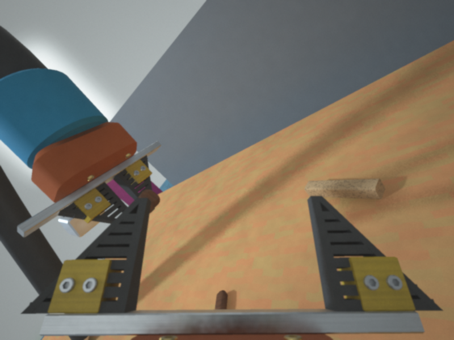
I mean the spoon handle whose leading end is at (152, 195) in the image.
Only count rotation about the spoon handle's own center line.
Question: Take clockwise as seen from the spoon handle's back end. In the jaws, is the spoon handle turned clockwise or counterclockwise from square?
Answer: clockwise

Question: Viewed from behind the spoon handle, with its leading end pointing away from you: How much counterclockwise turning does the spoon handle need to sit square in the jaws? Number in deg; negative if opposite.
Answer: 9
